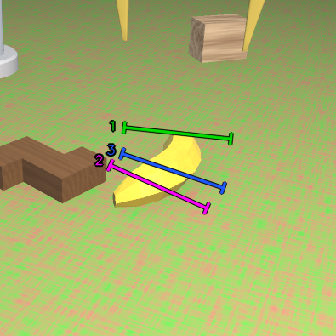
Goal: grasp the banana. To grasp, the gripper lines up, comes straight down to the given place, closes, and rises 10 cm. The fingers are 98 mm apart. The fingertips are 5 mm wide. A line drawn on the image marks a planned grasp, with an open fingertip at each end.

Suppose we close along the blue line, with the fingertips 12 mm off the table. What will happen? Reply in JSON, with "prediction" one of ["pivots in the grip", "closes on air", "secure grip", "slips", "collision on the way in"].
{"prediction": "secure grip"}
